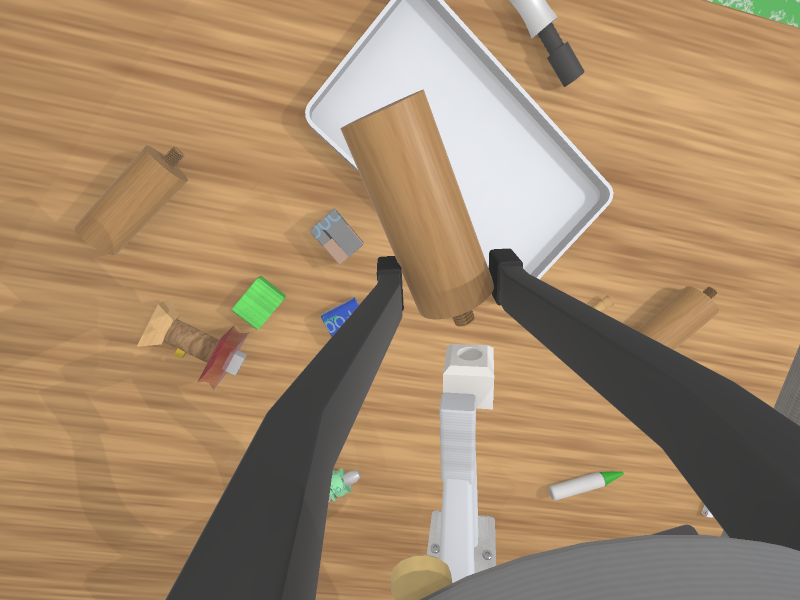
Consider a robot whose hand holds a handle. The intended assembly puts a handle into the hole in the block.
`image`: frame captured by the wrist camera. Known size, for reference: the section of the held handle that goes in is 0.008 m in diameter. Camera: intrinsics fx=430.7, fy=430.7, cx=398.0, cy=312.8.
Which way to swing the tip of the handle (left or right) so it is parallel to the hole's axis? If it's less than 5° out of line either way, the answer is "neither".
left
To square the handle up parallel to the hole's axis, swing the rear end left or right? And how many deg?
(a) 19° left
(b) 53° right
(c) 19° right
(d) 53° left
c
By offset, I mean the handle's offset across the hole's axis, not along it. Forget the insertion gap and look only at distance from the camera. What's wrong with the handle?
Too far from the camera.
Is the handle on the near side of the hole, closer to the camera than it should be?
No
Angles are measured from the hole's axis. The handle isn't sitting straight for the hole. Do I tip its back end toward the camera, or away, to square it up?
Away
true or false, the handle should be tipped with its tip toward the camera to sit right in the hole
true
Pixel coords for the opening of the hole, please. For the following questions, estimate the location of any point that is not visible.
(469, 353)
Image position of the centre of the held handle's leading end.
(465, 320)
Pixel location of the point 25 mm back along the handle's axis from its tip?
(442, 262)
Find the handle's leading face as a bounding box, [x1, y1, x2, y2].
[455, 314, 474, 327]
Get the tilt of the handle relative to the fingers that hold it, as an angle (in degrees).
89
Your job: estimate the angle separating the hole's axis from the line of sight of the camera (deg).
58
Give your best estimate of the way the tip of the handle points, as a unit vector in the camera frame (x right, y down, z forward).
[0.39, 0.82, 0.43]
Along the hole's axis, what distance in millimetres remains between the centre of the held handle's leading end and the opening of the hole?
7.8 mm
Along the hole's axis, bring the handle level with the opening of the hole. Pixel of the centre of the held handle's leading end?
(464, 339)
